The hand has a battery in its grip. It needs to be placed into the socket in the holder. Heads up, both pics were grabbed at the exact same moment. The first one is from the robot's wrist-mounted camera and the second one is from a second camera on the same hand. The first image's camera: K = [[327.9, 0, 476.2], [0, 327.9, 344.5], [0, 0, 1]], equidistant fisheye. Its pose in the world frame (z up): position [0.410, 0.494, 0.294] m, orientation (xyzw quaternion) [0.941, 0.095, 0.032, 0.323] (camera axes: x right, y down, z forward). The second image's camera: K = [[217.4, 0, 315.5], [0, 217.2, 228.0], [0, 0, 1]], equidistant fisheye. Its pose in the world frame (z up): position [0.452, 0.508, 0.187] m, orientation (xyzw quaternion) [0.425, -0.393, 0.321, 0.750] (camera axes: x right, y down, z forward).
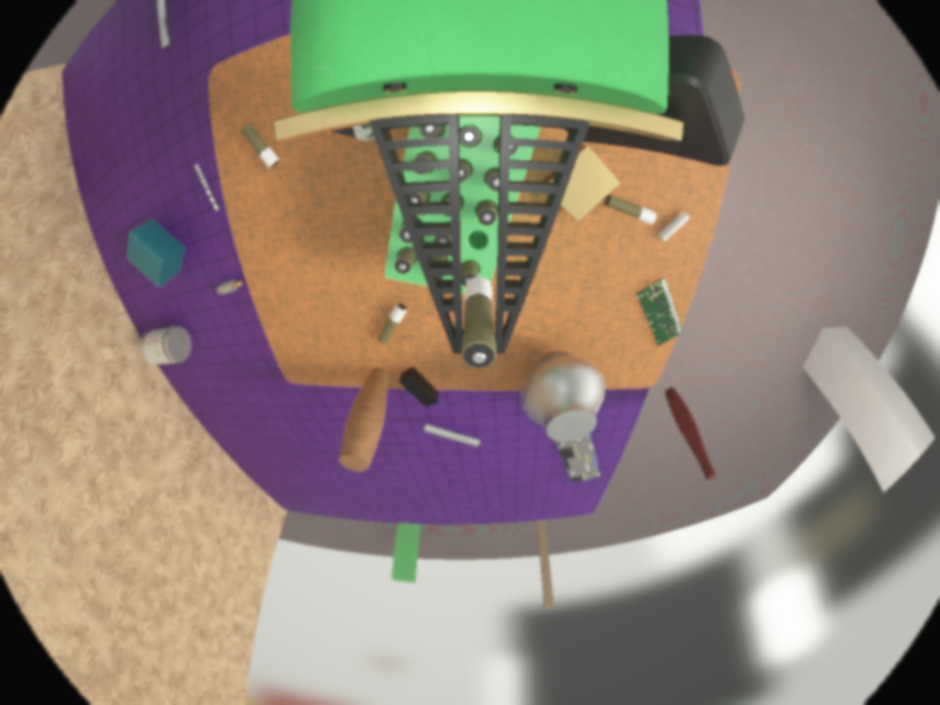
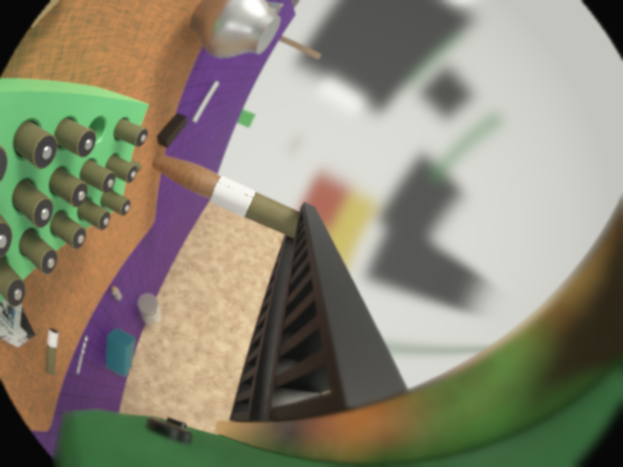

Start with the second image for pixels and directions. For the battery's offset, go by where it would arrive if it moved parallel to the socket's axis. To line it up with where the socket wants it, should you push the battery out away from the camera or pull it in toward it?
Push out
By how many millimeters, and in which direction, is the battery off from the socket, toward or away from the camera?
3.5 mm toward the camera
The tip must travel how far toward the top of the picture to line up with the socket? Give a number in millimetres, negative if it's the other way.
2.0
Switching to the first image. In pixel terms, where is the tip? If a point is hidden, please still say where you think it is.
(478,287)
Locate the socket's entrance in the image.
(477,240)
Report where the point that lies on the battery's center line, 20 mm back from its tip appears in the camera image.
(478,313)
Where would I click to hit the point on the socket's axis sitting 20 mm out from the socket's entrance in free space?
(477,252)
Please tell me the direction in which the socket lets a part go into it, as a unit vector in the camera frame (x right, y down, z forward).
[0.00, -0.61, 0.79]
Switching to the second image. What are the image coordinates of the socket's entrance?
(97,130)
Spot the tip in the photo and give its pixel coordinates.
(216,189)
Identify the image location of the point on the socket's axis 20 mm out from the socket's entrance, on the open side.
(124,142)
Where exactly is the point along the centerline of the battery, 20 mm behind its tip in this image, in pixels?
(264,210)
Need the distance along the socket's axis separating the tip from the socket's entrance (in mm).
69.5
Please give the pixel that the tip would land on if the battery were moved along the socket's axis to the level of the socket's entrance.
(91,132)
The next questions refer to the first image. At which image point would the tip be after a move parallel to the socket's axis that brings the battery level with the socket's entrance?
(477,234)
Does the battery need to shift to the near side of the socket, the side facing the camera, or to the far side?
far
